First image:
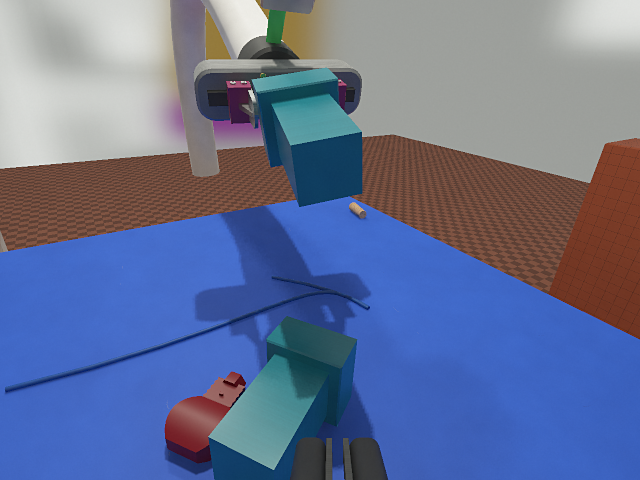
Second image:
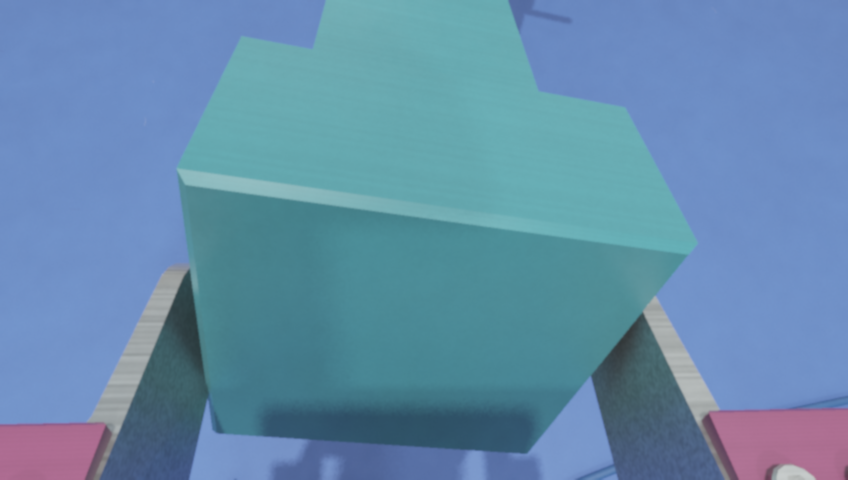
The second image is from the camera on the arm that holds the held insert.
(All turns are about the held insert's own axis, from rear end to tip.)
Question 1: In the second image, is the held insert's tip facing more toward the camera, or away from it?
Away

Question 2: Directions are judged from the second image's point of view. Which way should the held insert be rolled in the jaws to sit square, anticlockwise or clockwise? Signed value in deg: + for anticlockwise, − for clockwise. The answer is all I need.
8
